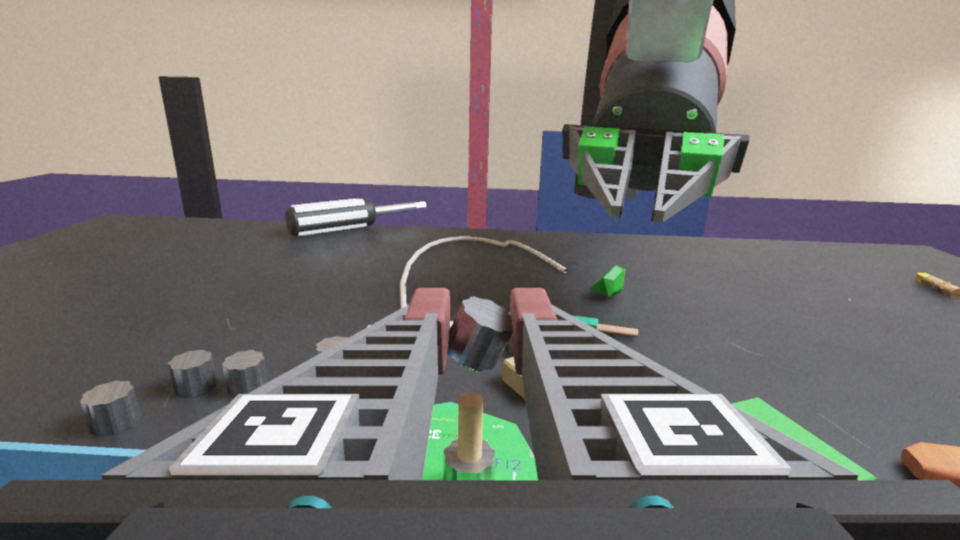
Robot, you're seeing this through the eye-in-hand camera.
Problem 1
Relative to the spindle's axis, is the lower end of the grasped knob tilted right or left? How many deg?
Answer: 22° left

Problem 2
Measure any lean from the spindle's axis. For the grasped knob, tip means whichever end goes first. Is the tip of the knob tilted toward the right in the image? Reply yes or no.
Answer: no

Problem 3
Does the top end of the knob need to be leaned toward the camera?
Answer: No

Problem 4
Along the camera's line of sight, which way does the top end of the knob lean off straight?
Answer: Toward the camera

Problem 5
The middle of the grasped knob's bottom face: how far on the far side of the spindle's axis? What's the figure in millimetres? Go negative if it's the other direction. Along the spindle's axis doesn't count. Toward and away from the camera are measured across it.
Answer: 2.9

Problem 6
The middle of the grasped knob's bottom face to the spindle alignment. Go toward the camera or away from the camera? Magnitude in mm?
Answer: 2.9 mm toward

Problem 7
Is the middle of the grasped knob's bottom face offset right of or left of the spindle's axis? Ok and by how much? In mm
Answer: 0.4 mm left
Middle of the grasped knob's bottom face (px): (469, 353)
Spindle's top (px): (470, 399)
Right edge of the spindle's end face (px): (483, 399)
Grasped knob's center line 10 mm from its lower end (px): (484, 323)
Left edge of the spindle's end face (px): (457, 399)
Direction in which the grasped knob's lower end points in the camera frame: [-0.39, 0.84, 0.37]
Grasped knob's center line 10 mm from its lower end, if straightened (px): (470, 319)
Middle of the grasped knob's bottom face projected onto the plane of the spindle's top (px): (469, 393)
